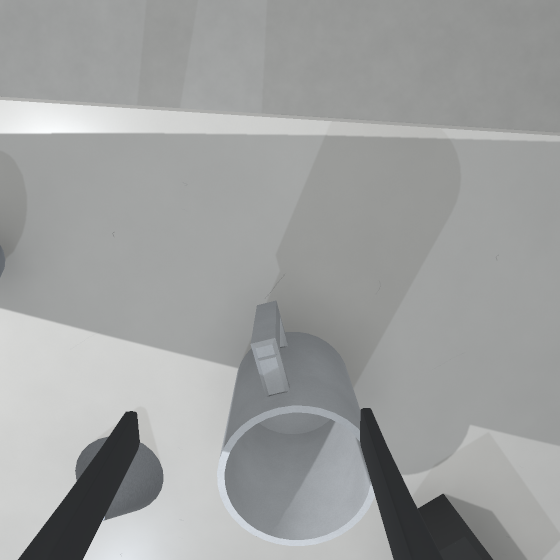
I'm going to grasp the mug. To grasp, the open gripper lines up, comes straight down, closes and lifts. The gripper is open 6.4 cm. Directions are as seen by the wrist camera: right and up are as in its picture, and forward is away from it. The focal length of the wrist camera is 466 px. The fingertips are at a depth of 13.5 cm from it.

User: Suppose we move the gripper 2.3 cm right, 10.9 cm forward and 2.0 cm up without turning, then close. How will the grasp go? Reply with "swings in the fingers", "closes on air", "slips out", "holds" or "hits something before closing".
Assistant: holds

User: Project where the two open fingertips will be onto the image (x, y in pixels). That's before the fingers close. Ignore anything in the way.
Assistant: (246, 322) and (368, 321)

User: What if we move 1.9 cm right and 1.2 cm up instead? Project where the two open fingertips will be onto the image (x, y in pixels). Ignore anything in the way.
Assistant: (204, 387) and (425, 384)

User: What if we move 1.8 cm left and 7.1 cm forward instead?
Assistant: (146, 376) and (291, 374)
